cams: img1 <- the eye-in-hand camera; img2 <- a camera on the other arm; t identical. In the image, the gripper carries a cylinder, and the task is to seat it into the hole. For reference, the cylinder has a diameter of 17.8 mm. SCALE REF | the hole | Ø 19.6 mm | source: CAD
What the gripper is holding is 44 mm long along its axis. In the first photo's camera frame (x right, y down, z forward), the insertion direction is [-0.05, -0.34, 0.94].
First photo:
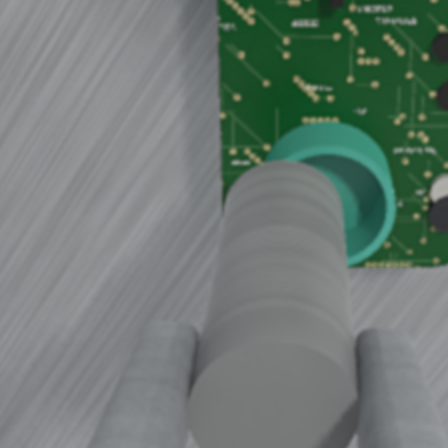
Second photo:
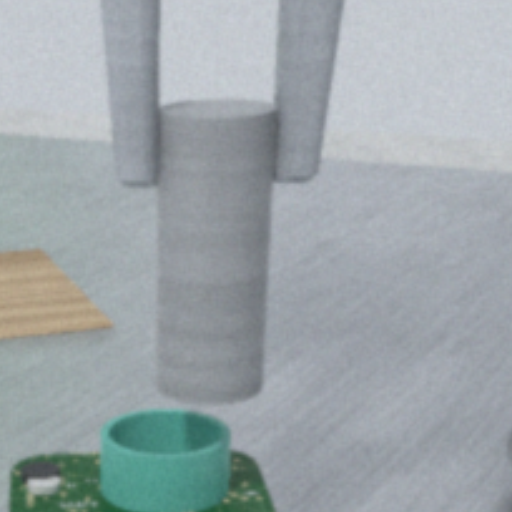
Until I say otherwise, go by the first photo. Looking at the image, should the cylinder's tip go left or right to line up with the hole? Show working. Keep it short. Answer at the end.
Tip at (283, 214), hole at (327, 209)
Gap along the axis ≈ 9.6 mm
Pushed straight in, it lands at (284, 186)
Its miss has a component of 42.1 px left
Scale that way ≈ 6.22 px/mm
Offset = 42.1 / 6.22 = 6.8 mm
Final answer: right
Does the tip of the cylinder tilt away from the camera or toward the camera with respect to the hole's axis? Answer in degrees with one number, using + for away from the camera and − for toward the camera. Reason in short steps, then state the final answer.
If it were straight, the cylinder would be seen about 28° from end-on
It's seen about 28° from end-on
Its rear end leans 28 - 28 = 0°
Final answer: 0
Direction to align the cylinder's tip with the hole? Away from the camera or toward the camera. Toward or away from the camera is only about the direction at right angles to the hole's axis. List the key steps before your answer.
The first photo: tip at (283, 214), hole at (327, 209)
The second photo: tip at (209, 386), hole at (165, 432)
Let g be the gap along the axis, d the offset away from the first photo's camera, and s the offset to the right in the first photo
s ≈ -6.8 mm
In the first photo it looks 0.4 mm out along the axis: 0.46 g + 0.89 d + 0.05 s = 0.4
In the second photo it looks 7.6 mm out along the axis: 0.93 g + 0.37 d - 0.04 s = 7.6
Solving: g = 9.5 mm, d = -4.1 mm
Final answer: away
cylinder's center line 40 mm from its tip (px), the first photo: (275, 388)
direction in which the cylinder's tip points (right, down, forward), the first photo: [-0.05, -0.34, 0.94]
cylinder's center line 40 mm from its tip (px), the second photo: (216, 135)
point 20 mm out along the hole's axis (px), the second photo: (166, 319)
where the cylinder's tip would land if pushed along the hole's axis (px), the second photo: (207, 439)
